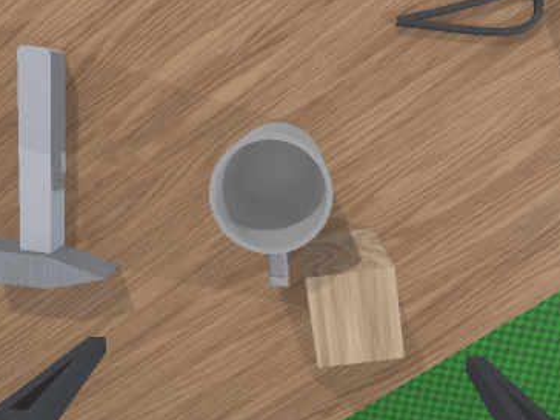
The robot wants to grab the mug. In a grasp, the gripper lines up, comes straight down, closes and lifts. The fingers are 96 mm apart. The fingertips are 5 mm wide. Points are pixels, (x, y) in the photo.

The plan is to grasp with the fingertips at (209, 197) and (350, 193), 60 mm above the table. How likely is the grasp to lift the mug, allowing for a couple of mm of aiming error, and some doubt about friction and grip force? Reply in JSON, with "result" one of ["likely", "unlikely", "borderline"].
{"result": "likely"}
